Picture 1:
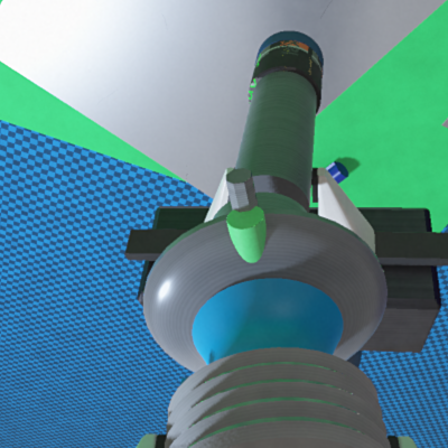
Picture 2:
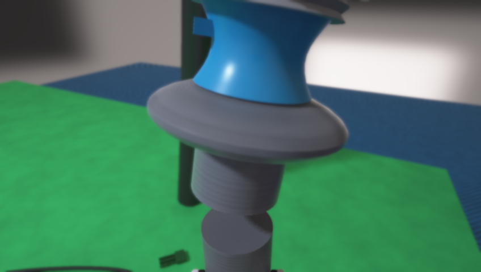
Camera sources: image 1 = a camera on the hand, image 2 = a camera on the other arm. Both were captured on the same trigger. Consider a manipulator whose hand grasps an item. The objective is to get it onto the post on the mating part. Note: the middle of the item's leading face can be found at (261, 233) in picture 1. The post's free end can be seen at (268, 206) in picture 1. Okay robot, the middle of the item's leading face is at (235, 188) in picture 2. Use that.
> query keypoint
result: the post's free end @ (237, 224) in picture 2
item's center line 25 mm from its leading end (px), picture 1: (265, 301)
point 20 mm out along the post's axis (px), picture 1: (260, 257)
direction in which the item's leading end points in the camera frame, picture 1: [-0.06, -0.56, 0.83]
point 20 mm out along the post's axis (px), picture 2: (235, 176)
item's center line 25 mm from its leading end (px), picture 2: (247, 117)
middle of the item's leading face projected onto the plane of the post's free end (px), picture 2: (235, 219)
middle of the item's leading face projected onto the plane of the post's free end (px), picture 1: (266, 200)
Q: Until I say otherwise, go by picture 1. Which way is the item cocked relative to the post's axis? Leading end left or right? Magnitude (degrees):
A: 8 deg left
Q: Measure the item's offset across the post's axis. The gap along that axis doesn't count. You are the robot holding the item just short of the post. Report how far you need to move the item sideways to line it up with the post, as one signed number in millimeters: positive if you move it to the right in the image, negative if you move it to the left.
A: +0.9 mm
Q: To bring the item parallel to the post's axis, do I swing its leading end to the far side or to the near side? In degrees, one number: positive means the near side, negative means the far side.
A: 7
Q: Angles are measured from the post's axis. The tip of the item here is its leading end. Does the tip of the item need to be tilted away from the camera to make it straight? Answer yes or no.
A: no
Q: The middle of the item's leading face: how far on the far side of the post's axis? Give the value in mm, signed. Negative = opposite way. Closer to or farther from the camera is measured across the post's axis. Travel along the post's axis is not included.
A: -2.5
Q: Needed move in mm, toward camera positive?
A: -2.5 mm
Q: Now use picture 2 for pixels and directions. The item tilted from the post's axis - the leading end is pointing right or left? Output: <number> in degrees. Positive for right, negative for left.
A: -10
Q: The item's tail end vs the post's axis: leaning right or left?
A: right
